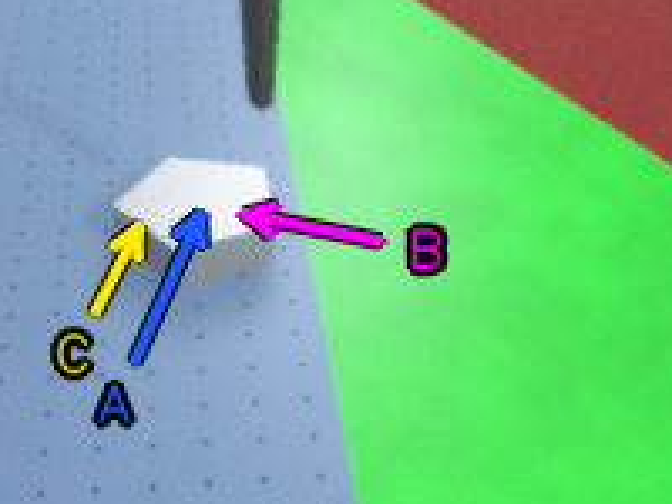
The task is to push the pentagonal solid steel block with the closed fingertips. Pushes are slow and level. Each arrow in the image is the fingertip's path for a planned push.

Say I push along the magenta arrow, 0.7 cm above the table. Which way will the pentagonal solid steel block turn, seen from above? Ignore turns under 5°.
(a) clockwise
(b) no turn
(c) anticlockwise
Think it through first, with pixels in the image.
The push goes from (379, 240) to (245, 214).
In the image, it goes mostly left.
The center of mass is at (200, 218).
The push's line passes above the center of mass.
Pushing left, above the center of mass, turns it counterclockwise.
Answer: c
